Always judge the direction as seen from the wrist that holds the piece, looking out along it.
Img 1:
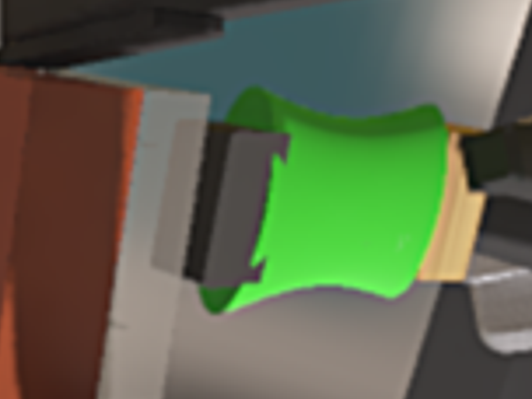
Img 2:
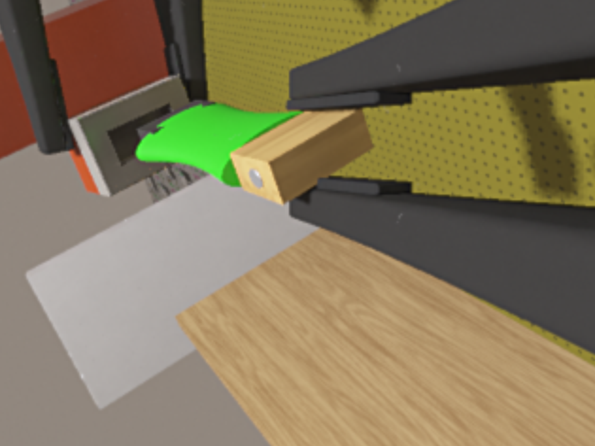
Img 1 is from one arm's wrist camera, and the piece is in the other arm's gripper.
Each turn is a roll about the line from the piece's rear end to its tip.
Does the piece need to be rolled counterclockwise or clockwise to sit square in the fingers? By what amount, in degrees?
clockwise, 26°
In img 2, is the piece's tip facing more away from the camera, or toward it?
away
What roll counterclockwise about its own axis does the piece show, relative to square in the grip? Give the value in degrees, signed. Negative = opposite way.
26
